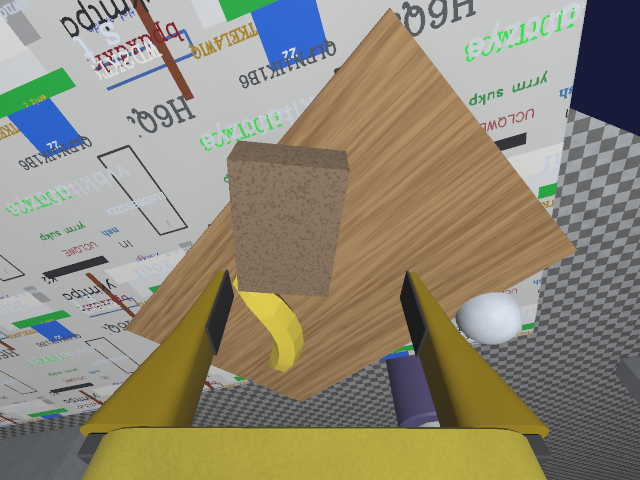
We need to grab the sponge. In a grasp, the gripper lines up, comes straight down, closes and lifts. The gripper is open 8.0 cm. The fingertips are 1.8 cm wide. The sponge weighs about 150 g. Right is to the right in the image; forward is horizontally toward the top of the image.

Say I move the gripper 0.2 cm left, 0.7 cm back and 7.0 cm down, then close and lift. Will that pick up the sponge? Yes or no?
No

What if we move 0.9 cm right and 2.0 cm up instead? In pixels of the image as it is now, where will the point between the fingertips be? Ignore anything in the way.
(338, 319)

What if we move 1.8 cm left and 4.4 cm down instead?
(286, 229)

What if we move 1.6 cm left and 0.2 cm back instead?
(283, 286)

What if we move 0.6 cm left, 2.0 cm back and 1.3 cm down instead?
(306, 292)

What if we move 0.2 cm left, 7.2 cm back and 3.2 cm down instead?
(314, 323)

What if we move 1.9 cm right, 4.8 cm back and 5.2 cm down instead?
(345, 278)

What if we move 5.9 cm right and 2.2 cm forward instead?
(455, 246)

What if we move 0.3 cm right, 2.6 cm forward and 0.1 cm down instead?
(325, 237)
